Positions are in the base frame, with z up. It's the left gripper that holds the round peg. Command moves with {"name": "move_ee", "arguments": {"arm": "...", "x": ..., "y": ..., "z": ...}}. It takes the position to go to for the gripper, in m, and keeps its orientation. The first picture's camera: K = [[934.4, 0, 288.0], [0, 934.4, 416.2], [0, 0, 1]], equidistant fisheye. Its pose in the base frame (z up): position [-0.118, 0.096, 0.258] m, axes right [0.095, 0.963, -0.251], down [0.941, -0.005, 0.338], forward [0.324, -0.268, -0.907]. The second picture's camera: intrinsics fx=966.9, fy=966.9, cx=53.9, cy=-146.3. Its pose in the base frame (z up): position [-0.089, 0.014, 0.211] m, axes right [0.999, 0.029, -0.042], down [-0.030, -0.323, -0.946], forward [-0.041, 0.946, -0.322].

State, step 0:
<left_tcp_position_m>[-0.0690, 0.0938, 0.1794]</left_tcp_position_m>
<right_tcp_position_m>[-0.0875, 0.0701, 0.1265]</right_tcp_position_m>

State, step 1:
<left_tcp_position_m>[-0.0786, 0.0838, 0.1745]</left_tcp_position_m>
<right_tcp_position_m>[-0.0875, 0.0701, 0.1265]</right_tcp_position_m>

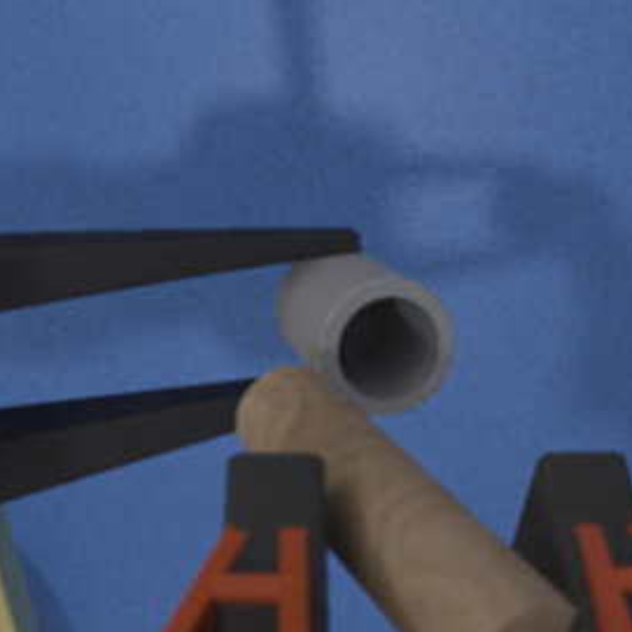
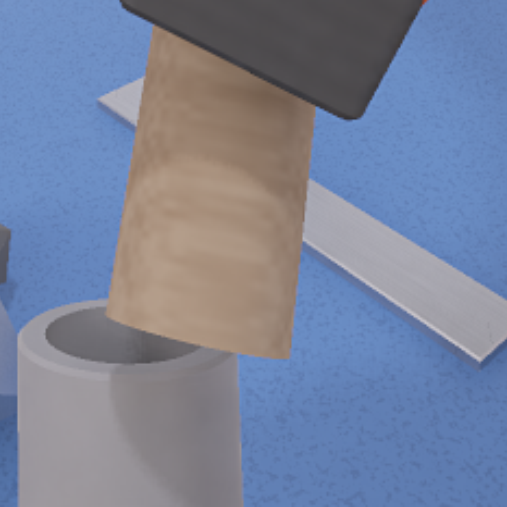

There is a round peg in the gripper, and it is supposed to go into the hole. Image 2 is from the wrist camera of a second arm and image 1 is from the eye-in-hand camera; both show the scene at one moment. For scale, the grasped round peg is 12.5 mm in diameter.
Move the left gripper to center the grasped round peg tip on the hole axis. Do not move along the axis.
{"name": "move_ee", "arguments": {"arm": "left", "x": -0.0831, "y": 0.0970, "z": 0.1680}}
